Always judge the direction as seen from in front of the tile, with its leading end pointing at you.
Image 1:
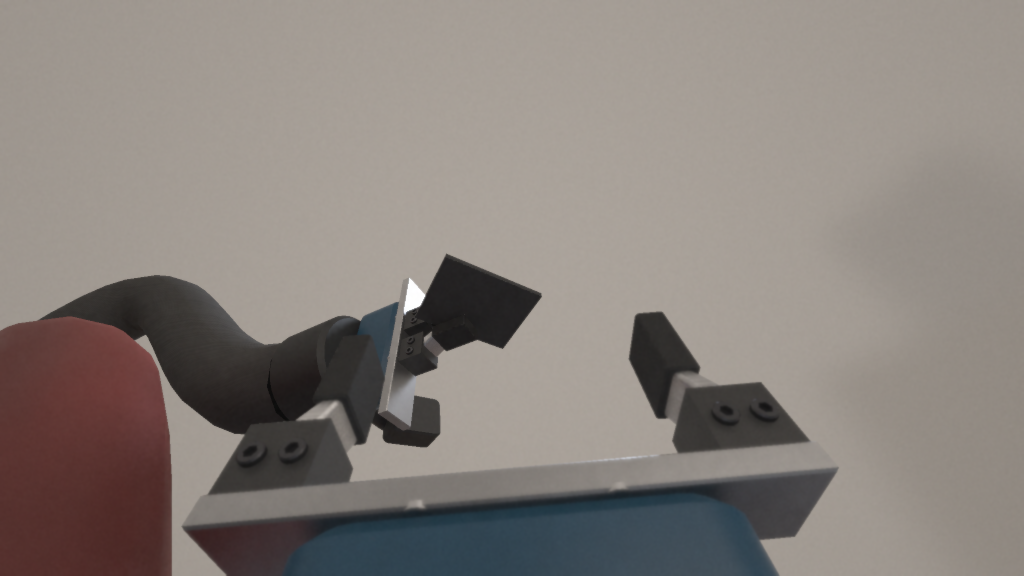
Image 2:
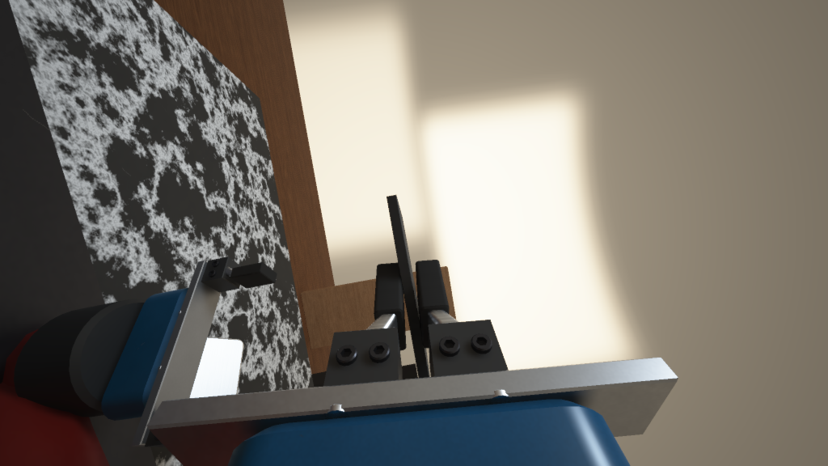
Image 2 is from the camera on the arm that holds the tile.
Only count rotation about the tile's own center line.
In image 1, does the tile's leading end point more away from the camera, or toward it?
toward

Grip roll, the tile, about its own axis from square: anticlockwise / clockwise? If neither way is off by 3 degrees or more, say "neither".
clockwise

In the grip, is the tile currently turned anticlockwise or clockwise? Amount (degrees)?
6 degrees clockwise
